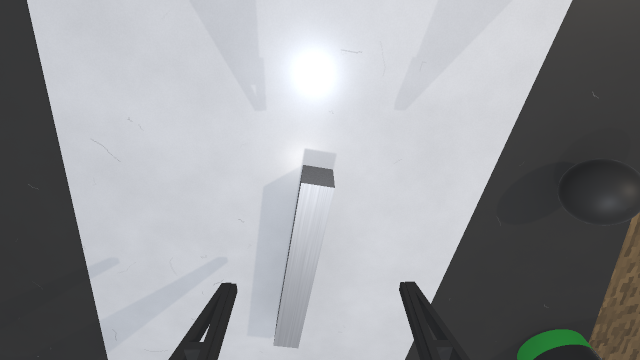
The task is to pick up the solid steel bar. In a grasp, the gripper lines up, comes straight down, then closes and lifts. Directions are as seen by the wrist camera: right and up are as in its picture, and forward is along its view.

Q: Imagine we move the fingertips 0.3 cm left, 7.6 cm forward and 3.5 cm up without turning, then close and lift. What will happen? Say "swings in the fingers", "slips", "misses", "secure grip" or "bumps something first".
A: swings in the fingers

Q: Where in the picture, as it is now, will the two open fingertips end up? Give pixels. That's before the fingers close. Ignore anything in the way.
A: [263, 191] and [364, 190]

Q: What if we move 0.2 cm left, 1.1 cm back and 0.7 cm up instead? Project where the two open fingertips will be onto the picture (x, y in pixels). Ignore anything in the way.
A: [224, 278] and [402, 277]
